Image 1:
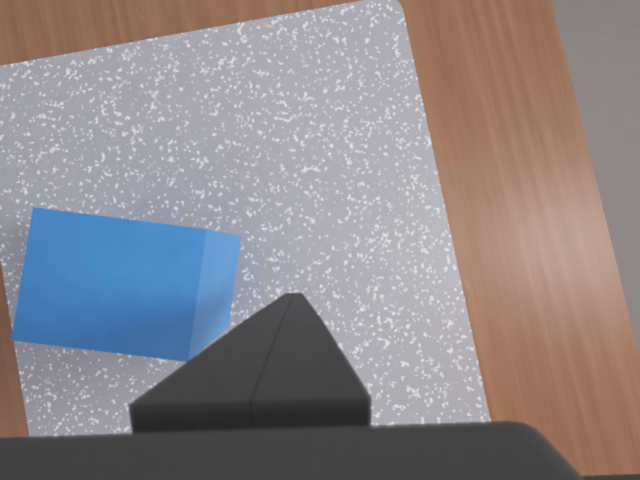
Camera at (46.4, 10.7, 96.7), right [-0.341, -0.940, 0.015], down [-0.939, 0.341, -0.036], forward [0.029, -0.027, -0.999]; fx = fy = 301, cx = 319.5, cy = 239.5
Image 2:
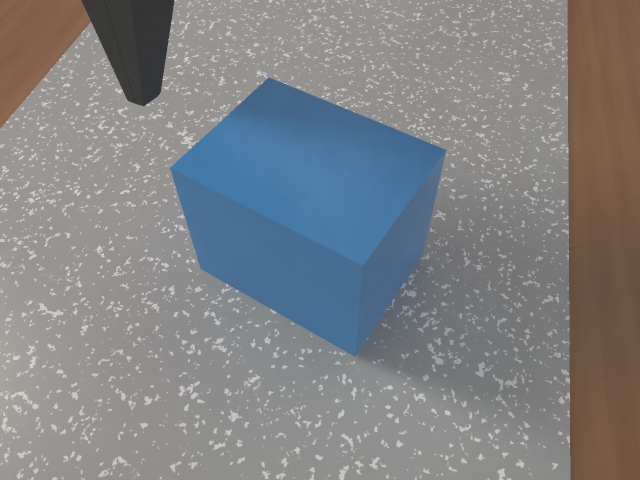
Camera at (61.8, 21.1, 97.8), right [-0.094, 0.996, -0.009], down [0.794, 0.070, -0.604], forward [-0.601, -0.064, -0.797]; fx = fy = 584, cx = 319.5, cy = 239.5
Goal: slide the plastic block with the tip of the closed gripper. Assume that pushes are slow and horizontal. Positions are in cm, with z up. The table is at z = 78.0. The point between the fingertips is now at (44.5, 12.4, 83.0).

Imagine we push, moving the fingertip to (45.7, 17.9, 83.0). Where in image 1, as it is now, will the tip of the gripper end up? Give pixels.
(169, 320)

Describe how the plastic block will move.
It slides, and turns clockwise by about 10° (seen from above).
